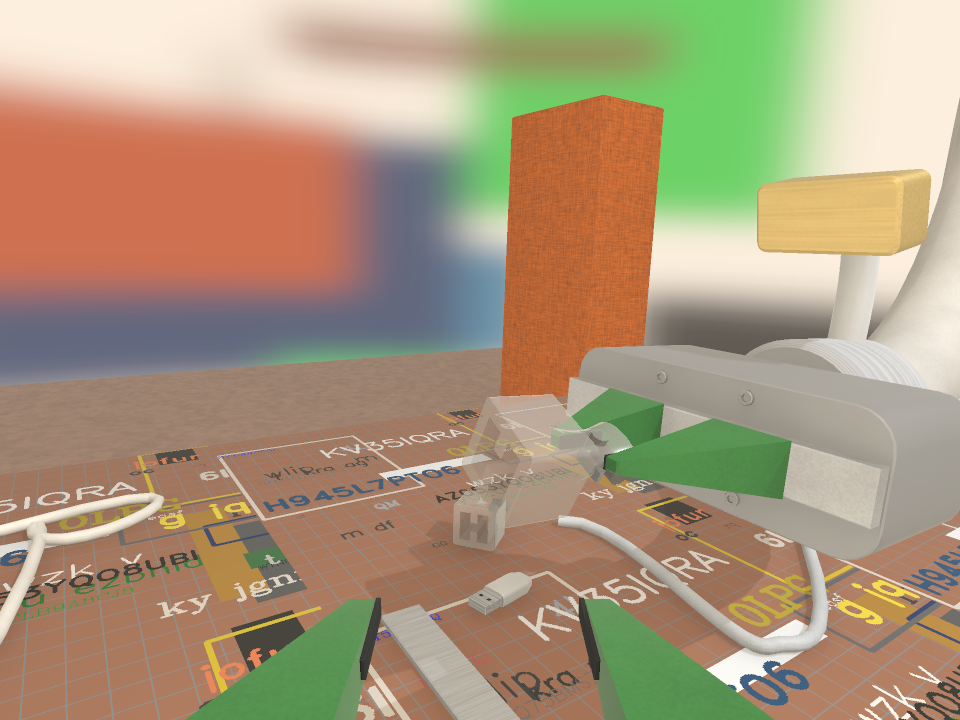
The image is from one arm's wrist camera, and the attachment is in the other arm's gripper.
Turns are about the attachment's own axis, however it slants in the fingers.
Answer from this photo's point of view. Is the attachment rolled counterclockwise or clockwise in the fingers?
clockwise

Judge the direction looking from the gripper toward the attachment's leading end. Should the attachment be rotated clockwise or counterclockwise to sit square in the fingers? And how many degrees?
25° clockwise

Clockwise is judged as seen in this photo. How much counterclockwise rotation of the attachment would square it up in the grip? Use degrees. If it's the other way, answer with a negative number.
25

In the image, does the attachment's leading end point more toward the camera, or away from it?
toward

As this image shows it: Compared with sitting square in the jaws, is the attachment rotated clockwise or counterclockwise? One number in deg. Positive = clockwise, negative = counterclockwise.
25
